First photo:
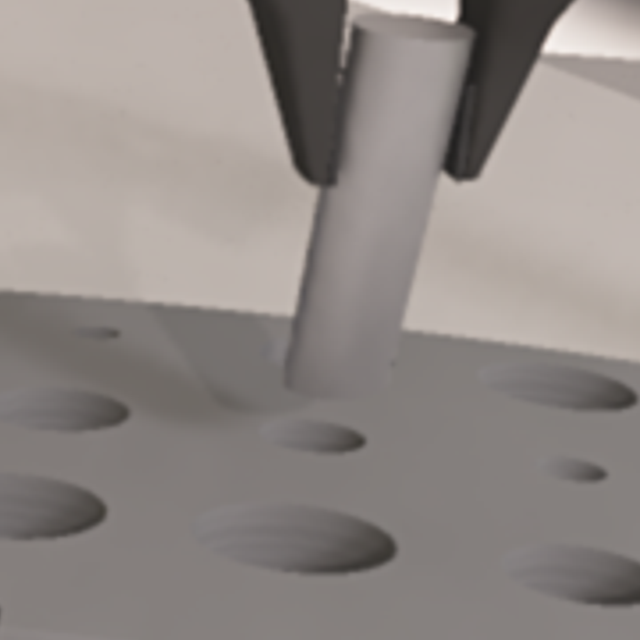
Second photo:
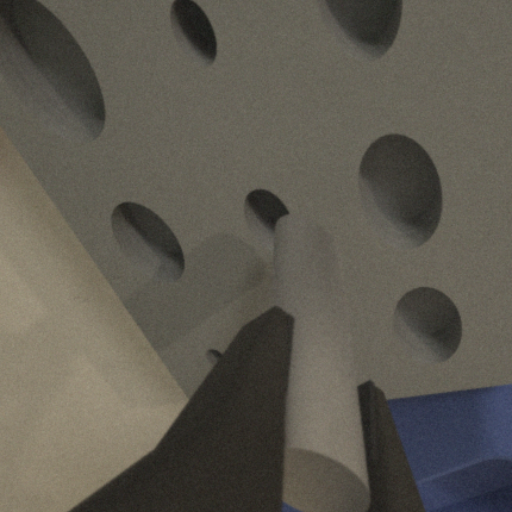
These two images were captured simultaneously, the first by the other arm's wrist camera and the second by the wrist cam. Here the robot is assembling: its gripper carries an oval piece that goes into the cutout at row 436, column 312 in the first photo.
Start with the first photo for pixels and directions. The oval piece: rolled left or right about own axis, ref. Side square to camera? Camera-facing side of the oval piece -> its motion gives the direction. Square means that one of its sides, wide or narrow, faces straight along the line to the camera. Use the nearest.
Right

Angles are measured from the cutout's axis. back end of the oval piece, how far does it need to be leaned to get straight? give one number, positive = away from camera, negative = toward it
+6.8°

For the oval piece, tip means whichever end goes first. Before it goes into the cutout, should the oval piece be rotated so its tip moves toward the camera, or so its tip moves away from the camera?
It should be rotated so its tip moves toward the camera.

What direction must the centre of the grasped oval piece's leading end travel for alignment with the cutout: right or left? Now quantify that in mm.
Left, 3.4 mm

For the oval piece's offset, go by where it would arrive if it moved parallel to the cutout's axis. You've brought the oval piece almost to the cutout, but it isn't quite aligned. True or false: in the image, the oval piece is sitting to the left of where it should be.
False

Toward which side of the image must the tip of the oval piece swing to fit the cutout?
Right

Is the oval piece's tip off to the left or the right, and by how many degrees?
The left, 5.6°

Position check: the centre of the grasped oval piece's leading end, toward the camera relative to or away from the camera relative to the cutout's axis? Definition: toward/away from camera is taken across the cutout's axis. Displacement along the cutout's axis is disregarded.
Toward

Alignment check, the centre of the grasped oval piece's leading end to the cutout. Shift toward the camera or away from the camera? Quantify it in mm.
Away, 14.8 mm

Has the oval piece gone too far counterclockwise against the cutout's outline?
Yes

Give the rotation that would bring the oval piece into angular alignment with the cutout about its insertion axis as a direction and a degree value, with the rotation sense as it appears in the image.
clockwise 25.6 deg
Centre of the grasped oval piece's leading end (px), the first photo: (335, 380)
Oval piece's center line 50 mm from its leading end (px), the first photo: (387, 145)
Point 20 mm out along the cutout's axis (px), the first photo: (320, 349)
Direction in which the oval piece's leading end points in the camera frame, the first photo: [-0.14, 0.68, 0.72]
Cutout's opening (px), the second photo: (269, 221)
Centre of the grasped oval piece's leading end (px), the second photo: (308, 246)
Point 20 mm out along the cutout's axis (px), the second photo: (260, 265)
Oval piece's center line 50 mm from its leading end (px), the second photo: (313, 383)
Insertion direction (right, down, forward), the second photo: [0.03, -0.68, 0.74]
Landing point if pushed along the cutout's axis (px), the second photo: (313, 200)
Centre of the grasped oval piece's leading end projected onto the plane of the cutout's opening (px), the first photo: (325, 473)
